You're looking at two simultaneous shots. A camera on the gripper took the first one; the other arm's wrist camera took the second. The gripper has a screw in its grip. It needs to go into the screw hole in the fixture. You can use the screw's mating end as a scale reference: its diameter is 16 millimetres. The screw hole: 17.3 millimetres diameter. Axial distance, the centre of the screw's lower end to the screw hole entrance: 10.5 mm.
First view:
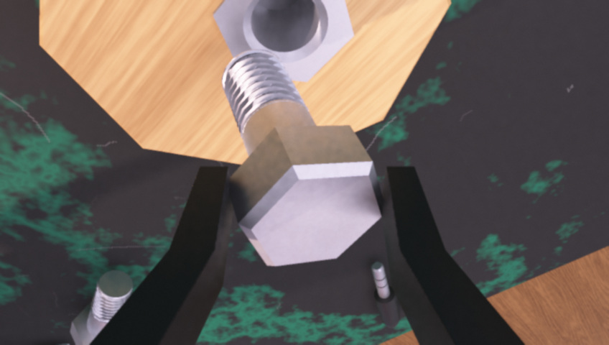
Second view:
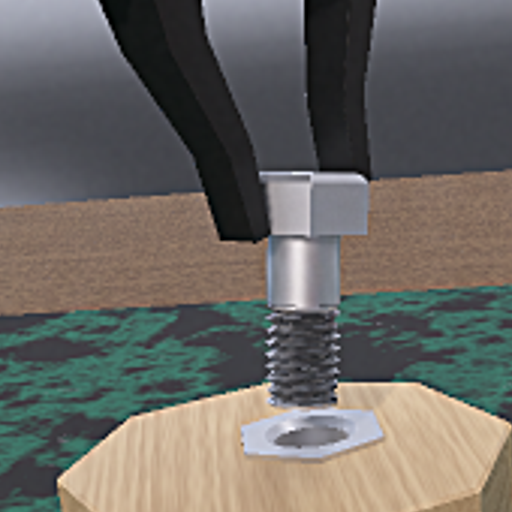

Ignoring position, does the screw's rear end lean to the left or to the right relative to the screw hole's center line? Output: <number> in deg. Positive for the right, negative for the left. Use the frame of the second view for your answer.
+6
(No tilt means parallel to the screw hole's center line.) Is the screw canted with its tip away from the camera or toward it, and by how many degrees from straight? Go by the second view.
Tip toward the camera, 8°
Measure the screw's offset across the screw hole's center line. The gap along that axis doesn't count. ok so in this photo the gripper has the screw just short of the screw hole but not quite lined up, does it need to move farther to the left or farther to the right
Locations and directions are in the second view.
farther to the right
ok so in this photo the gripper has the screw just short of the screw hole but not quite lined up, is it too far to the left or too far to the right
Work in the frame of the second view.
too far to the left
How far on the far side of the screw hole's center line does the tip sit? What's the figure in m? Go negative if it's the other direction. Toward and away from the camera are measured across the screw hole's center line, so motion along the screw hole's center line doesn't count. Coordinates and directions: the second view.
-0.0116
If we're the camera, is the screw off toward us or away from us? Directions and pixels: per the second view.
toward us
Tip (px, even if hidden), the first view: (253, 76)
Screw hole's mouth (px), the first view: (286, 26)
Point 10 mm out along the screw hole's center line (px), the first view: (290, 47)
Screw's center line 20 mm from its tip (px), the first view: (276, 126)
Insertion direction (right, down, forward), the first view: [-0.14, -0.70, 0.70]
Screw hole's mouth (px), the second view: (310, 431)
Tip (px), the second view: (302, 404)
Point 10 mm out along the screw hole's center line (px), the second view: (306, 389)
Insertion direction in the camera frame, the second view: [0.09, 0.91, 0.41]
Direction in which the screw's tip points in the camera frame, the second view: [-0.01, 0.96, 0.27]
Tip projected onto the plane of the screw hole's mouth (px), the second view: (306, 449)
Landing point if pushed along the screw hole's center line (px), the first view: (250, 53)
